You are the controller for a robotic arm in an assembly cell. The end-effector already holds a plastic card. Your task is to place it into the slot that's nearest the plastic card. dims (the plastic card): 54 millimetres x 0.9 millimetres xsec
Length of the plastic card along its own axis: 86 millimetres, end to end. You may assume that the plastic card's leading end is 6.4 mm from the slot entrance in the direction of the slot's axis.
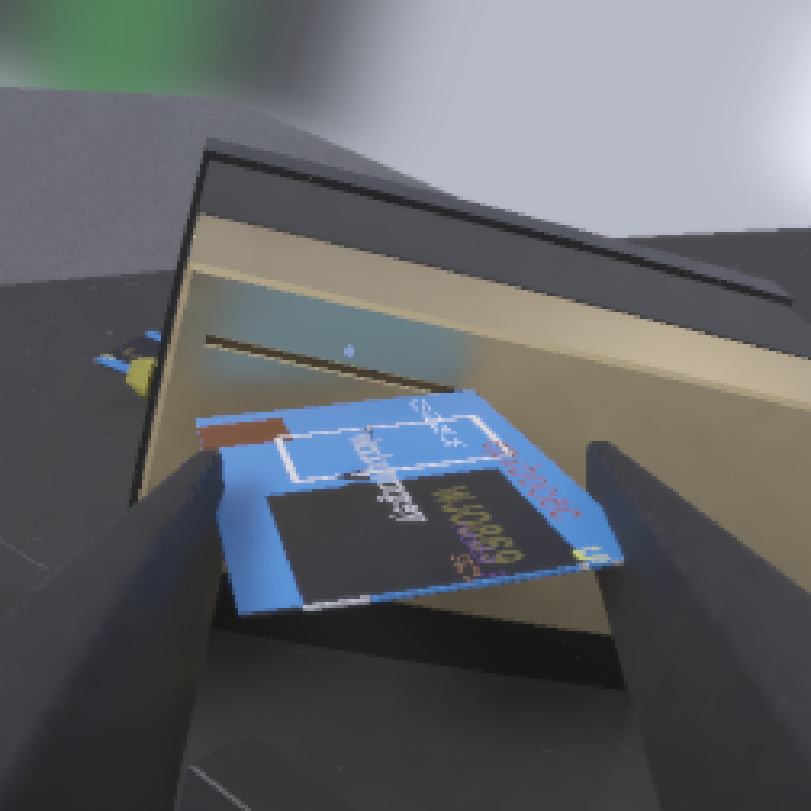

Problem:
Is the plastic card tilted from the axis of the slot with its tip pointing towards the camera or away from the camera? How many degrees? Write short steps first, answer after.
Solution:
Tip at (336,406)
50 mm back along its center line: (392,493)
If it were straight, that would be at (355,538)
The difference has a component of 36.7 px towards the camera
At about 5.68 px/mm, that's 36.7 / 5.68 = 6.5 mm
Its back end leans asin(6.5 / 50) = 7° that way, so its tip points away from the camera
=> away, 7°
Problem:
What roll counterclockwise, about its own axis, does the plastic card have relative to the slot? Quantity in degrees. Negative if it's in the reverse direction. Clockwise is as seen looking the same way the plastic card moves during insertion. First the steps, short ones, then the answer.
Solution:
Across its tip, its midline runs from (203,420) to (465,392)
Matched to the slot, that would run from (205,382) to (461,428)
So it's rolled about 17° counterclockwise
=> 17
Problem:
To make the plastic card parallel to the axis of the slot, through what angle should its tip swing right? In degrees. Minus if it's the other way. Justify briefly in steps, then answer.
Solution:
Tip at (336,406)
50 mm back along its center line: (392,493)
If it were straight, that would be at (355,538)
The difference has a component of 43.8 px right
At about 6.53 px/mm, that's 43.8 / 6.53 = 6.7 mm
Its back end leans asin(6.7 / 50) = 8° that way, so its tip points left
=> 8
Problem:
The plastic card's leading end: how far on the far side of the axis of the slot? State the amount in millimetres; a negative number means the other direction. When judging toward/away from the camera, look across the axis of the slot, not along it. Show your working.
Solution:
Tip at (336,406), slot at (344,369)
Gap along the axis ≈ 6.4 mm
Pushed straight in, it lands at (334,393)
Its miss has a component of 21.9 px away from the camera
Scale that way ≈ 4.71 px/mm
Offset = 21.9 / 4.71 = 4.6 mm
=> 4.6
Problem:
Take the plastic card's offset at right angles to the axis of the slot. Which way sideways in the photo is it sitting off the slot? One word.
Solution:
left
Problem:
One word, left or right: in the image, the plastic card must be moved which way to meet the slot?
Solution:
right
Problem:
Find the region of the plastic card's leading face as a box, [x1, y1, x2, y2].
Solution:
[203, 390, 465, 422]
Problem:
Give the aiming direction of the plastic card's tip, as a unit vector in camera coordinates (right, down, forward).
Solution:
[-0.30, -0.24, 0.92]
